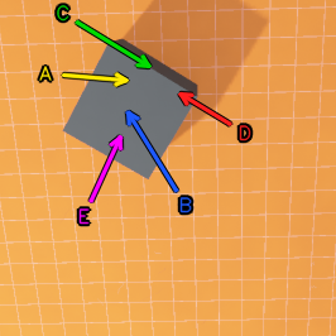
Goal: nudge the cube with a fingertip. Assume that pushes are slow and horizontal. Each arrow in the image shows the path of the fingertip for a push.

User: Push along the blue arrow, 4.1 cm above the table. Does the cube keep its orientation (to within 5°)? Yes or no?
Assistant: No
